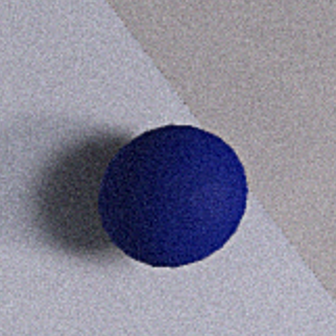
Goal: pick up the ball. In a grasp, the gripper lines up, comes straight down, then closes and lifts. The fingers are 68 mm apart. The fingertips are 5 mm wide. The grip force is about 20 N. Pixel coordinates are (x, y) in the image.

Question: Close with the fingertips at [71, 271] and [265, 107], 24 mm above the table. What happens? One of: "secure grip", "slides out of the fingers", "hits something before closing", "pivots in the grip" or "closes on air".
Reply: secure grip
